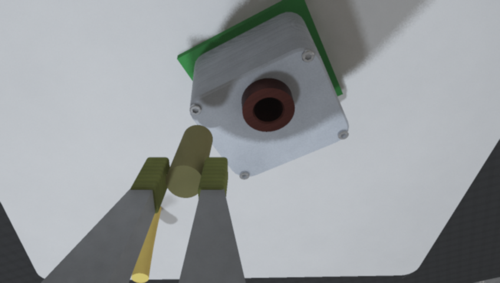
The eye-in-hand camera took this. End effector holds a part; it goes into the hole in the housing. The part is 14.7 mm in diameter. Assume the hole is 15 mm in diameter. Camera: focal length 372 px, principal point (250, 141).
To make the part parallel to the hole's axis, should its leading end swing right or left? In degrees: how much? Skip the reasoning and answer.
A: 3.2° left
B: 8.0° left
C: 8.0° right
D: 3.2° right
A
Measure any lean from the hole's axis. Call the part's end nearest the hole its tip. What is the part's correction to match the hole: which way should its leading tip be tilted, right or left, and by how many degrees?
Left, 3.2 degrees
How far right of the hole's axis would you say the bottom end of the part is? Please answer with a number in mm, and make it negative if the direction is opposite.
-36
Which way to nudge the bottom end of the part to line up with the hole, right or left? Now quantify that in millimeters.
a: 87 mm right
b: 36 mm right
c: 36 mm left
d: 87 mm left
b
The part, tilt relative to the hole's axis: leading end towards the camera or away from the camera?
away
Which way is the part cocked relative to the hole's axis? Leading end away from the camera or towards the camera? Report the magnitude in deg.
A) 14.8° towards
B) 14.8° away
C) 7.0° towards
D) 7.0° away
B
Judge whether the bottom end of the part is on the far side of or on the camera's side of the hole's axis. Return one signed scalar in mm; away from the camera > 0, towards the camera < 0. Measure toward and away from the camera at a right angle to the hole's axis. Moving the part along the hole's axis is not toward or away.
5
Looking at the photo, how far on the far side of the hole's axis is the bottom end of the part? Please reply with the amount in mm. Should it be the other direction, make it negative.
5
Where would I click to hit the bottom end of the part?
(198, 138)
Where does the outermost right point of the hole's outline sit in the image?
(283, 110)
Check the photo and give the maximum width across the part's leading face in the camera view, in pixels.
30 px
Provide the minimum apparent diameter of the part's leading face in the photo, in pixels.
27 px
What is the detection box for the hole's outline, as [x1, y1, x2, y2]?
[254, 98, 283, 122]
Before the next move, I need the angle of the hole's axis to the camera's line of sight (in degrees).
34.9°
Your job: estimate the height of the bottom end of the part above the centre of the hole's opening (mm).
14 mm
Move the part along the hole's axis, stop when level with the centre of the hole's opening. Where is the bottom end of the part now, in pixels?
(199, 122)
